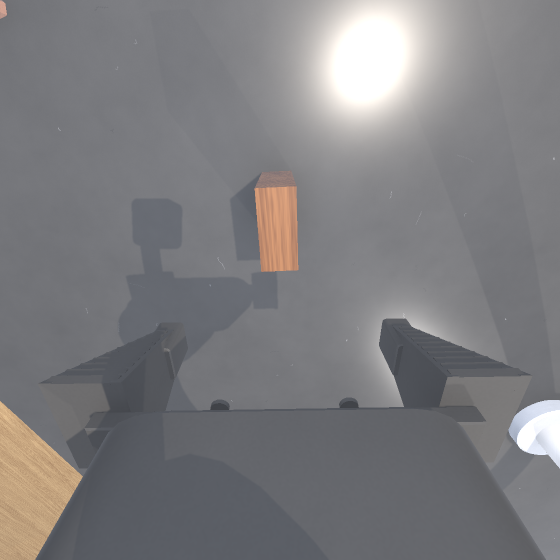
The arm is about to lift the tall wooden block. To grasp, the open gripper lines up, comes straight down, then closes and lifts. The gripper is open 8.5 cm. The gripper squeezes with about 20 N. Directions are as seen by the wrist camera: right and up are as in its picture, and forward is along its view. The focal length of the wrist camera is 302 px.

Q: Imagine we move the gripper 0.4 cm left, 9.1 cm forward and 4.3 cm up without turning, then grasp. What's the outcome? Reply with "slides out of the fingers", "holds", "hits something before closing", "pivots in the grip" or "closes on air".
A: holds
